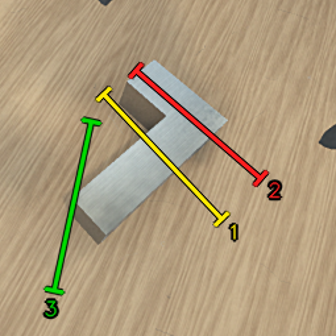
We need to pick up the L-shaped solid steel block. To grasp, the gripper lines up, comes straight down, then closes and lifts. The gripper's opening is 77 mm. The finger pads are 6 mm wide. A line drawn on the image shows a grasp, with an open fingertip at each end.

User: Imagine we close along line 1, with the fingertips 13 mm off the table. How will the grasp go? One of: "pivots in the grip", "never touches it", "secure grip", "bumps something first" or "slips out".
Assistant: secure grip
